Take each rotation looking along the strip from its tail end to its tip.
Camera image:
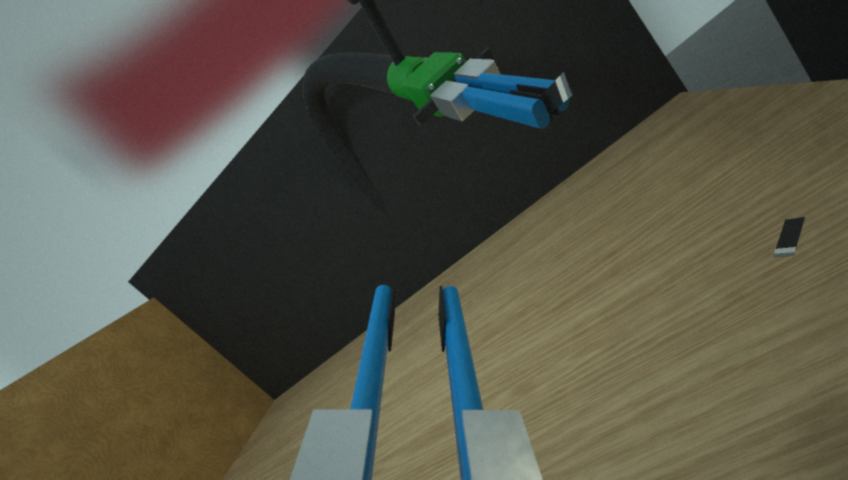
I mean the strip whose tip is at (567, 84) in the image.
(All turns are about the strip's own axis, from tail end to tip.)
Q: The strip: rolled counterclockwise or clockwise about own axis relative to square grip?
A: counterclockwise
